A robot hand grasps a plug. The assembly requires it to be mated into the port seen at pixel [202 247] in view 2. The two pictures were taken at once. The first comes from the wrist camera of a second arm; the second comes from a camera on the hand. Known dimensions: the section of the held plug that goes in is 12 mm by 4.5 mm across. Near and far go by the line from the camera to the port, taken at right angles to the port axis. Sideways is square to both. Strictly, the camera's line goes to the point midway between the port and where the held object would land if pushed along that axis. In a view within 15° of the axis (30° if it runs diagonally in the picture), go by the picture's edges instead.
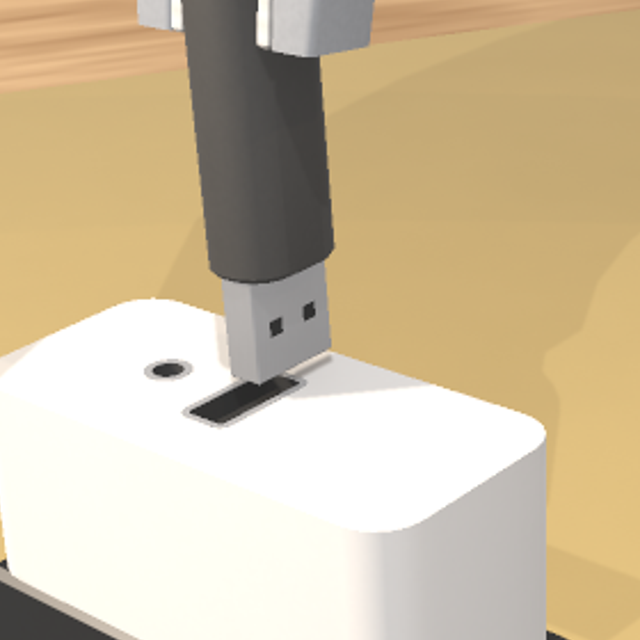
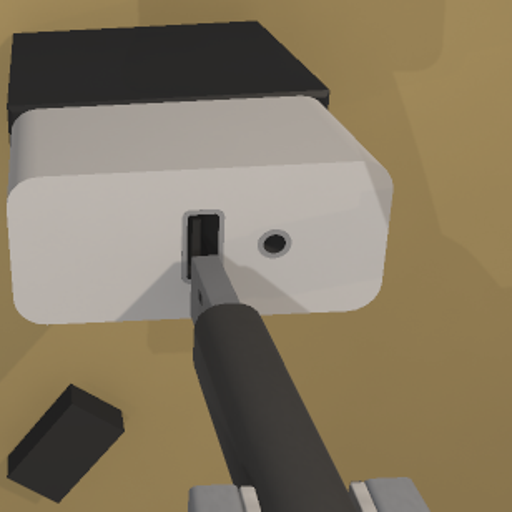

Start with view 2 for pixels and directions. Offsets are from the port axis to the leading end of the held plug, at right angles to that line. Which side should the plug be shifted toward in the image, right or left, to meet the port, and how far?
Right, 2.0 mm
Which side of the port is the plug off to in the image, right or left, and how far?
Left, 2.0 mm
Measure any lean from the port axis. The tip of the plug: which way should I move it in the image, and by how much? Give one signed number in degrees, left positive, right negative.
-2°
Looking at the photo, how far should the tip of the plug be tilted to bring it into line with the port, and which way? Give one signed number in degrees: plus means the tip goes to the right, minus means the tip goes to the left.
2°
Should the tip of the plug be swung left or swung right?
It should be swung right.
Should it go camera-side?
Yes.
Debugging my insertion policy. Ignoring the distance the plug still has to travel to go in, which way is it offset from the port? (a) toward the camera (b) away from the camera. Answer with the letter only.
b
